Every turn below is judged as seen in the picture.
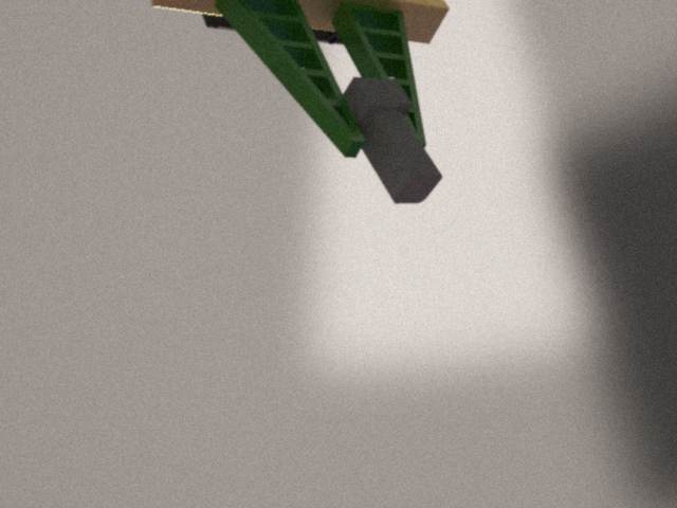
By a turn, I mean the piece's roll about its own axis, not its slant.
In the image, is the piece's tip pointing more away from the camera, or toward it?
Toward

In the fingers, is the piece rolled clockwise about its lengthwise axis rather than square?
Yes
